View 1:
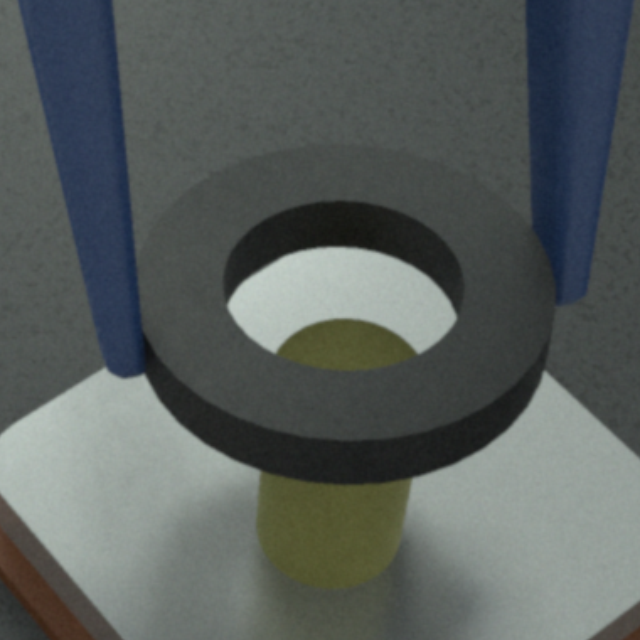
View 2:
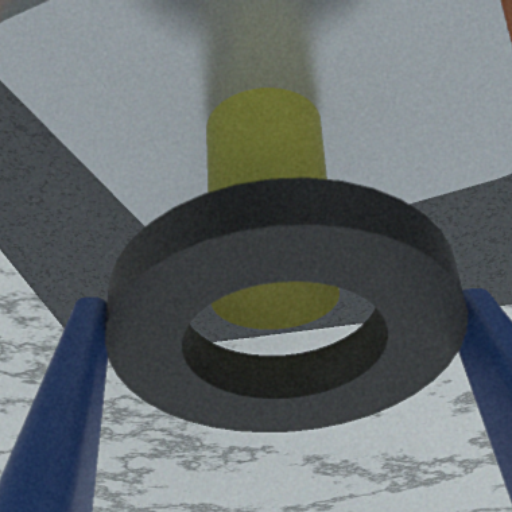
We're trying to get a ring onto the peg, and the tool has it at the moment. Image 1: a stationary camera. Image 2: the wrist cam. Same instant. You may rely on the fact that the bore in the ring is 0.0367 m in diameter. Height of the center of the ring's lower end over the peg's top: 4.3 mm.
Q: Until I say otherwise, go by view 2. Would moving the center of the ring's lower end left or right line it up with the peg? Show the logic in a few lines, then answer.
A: Leading end at (280, 300), peg at (274, 299)
Gap along the axis ≈ 4.3 mm
Pushed straight on, it lands at (278, 280)
Its miss has a component of 5.2 px right
Scale that way ≈ 5.26 px/mm
Offset = 5.2 / 5.26 = 1.0 mm
=> Left
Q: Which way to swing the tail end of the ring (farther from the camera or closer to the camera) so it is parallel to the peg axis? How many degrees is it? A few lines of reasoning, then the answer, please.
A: Leading end at (280, 300)
10 mm back along its center line: (284, 344)
If it were straight, that would be at (283, 348)
The difference has a component of 3.3 px closer to the camera
At about 2.5 px/mm, that's 3.3 / 2.5 = 1.3 mm
Its tail end leans asin(1.3 / 10) = 7° that way, so its leading end points farther from the camera
=> Farther, 7°
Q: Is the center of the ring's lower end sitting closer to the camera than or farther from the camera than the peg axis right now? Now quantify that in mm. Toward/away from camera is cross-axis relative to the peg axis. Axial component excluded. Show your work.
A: View 2: leading end at (280, 300), peg at (274, 299)
View 1: leading end at (340, 328), peg at (348, 382)
Let g be the gap along the axis, d the offset away from view 2's camera, and s the offset to the right in view 2
s ≈ 1.0 mm
In view 2 it looks 0.2 mm out along the axis: 0.87 g + 0.49 d = 0.2
In view 1 it looks 8.1 mm out along the axis: 0.58 g - 0.73 d + 0.37 s = 8.1
Solving: g = 4.3 mm, d = -7.2 mm
=> Closer, 7.2 mm
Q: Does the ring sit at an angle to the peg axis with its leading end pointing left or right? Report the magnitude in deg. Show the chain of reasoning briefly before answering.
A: Leading end at (280, 300)
10 mm back along its center line: (284, 344)
If it were straight, that would be at (283, 348)
The difference has a component of 0.7 px right
At about 5.61 px/mm, that's 0.7 / 5.61 = 0.1 mm
Its tail end leans asin(0.1 / 10) = 1° that way, so its leading end points left
=> Left, 1°
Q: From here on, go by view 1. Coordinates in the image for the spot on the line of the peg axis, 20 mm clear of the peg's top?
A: (359, 305)
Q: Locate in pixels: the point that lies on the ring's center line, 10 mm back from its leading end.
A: (343, 283)
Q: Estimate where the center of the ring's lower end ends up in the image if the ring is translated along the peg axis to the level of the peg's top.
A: (338, 345)
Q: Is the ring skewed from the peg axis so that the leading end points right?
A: Yes
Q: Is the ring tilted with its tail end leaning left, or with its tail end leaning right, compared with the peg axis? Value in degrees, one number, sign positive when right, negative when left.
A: -3
